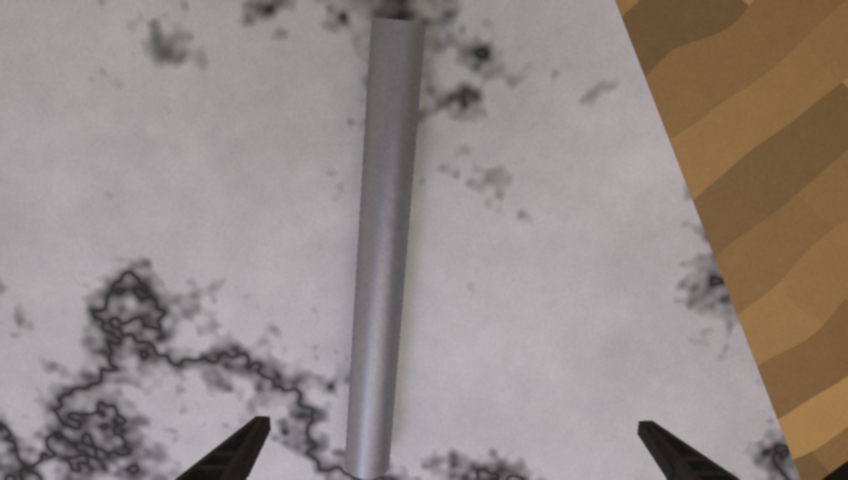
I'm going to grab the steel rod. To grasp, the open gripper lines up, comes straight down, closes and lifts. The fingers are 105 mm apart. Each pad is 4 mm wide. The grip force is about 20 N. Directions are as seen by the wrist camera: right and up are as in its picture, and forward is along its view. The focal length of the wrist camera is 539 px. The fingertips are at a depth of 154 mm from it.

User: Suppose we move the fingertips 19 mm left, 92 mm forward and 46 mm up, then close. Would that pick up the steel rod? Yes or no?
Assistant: Yes

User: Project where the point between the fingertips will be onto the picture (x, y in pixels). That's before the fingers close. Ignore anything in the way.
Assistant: (401, 255)

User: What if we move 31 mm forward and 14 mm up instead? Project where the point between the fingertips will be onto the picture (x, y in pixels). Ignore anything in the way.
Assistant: (449, 352)

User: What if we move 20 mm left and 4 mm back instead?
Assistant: (382, 430)

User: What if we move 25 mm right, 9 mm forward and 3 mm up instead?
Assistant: (535, 406)
